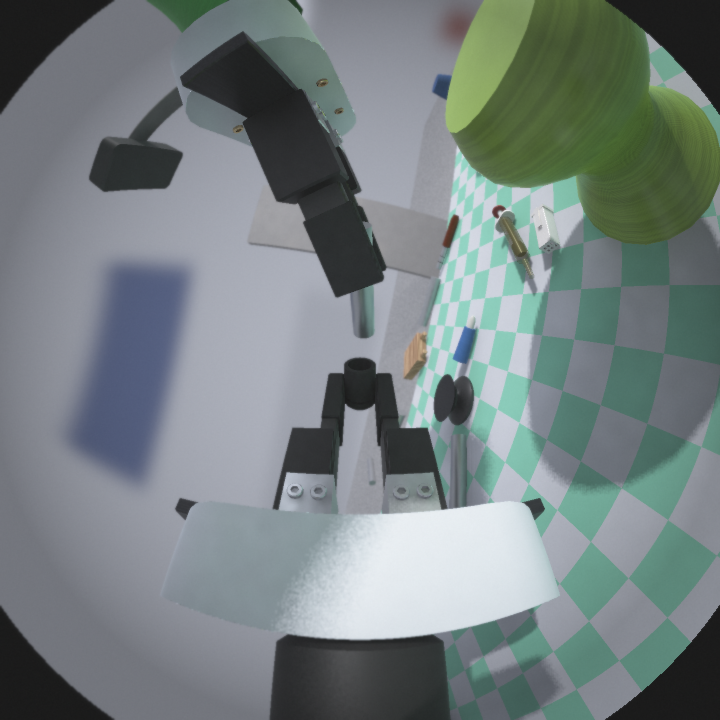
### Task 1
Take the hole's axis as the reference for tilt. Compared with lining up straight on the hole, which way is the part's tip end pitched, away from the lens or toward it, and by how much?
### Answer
Away from the lens, 19°
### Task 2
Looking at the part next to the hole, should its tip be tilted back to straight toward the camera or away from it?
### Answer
Its tip should be tilted back toward the camera.
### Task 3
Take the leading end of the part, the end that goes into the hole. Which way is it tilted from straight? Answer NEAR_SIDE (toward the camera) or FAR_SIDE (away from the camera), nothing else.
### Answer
FAR_SIDE
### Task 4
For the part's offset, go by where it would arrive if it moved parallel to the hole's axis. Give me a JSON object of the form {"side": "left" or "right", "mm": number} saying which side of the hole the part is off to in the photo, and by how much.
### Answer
{"side": "right", "mm": 2.1}
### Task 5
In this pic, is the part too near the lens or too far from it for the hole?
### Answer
Too far
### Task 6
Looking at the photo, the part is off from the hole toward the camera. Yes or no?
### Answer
No
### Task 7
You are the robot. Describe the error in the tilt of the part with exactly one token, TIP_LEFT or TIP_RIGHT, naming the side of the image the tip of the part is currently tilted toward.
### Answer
TIP_RIGHT
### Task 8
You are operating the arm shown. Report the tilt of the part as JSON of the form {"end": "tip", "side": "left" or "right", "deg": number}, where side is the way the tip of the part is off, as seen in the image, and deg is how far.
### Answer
{"end": "tip", "side": "right", "deg": 3}
